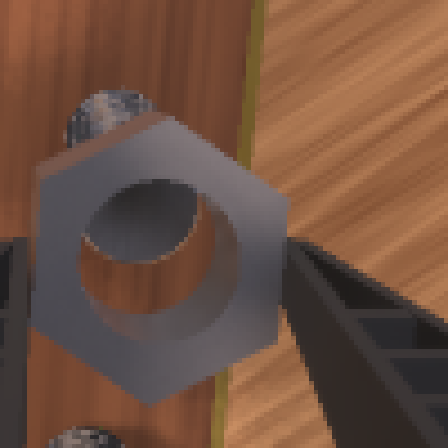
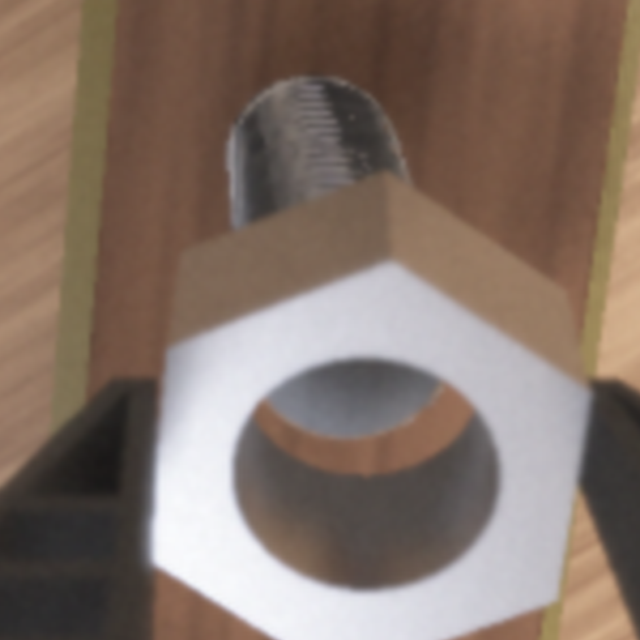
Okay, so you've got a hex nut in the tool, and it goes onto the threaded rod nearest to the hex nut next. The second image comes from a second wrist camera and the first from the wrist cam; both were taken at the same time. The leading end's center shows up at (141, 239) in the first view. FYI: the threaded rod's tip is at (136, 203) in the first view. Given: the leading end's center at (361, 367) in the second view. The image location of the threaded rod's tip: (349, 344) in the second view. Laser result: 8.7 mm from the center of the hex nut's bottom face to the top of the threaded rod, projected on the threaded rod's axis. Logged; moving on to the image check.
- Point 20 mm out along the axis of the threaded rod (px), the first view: (151, 248)
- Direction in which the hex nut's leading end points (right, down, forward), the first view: [-0.06, 0.02, 1.00]
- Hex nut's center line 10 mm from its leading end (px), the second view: (363, 445)
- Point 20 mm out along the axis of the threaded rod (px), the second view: (373, 472)
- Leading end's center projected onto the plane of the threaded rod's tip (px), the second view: (351, 317)
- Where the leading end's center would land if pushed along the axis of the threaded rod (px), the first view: (136, 220)

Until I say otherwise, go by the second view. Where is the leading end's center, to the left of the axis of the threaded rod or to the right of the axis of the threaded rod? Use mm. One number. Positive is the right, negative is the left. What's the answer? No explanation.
0.5

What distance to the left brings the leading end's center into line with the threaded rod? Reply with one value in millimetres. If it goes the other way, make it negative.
0.5

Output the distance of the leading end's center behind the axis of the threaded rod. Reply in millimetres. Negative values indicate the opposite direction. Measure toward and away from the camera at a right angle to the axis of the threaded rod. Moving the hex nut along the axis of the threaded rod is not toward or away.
-2.0

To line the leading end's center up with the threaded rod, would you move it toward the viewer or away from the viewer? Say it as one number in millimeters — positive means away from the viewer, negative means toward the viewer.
2.0

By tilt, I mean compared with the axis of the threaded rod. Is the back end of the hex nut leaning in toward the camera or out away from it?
away

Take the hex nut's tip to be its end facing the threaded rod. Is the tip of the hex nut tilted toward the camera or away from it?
toward

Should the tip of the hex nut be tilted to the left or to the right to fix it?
The tip should be tilted to the left.

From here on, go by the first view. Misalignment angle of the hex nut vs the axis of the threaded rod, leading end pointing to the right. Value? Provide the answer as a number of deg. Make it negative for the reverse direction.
-4

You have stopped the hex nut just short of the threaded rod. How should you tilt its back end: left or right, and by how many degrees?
Left, 4°

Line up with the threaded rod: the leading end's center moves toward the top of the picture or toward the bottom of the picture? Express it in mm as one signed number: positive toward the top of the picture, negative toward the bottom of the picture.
2.1

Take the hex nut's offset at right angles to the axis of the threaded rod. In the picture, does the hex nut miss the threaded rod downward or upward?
It misses downward in the picture.
